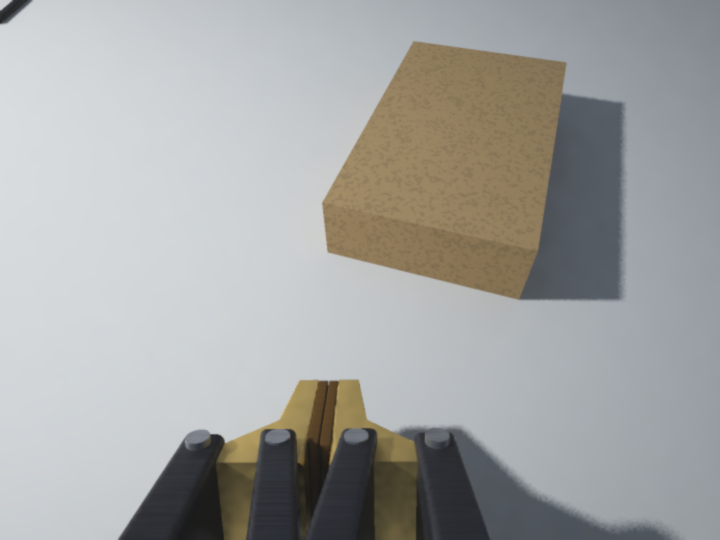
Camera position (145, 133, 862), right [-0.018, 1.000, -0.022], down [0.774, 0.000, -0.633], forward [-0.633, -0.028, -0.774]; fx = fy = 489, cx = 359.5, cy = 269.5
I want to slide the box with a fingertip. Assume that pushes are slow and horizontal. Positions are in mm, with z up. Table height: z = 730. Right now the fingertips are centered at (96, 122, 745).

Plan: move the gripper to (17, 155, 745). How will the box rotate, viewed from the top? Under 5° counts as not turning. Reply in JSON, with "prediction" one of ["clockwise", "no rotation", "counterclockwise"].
{"prediction": "no rotation"}

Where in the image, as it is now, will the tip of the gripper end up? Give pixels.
(438, 198)

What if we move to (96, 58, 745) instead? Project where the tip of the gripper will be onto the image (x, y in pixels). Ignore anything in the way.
(78, 412)
